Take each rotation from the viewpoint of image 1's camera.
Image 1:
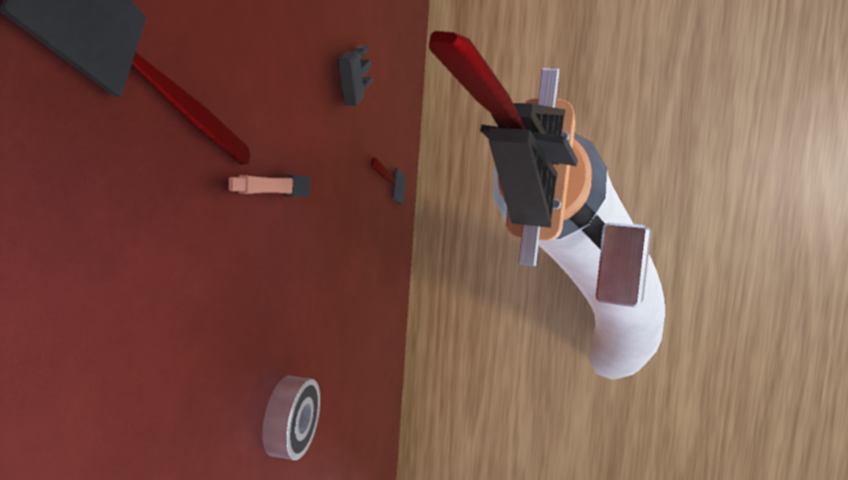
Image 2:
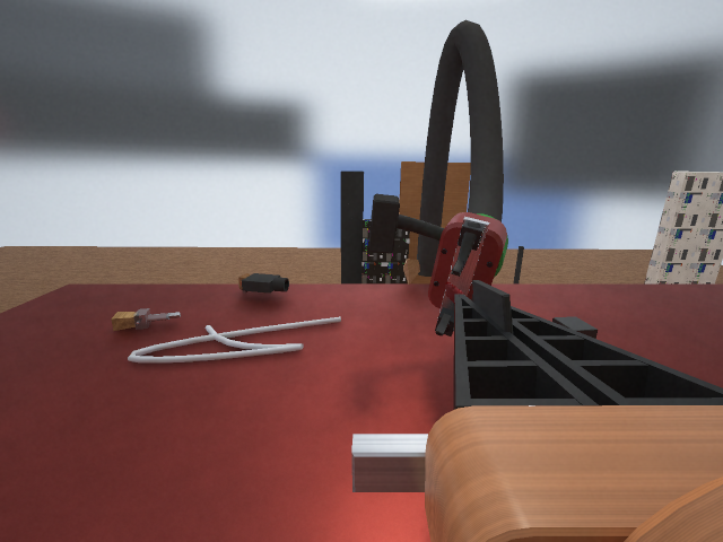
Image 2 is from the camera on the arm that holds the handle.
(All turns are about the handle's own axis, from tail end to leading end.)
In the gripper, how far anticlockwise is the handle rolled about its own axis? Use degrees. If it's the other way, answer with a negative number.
-6
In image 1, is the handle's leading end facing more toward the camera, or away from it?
Toward
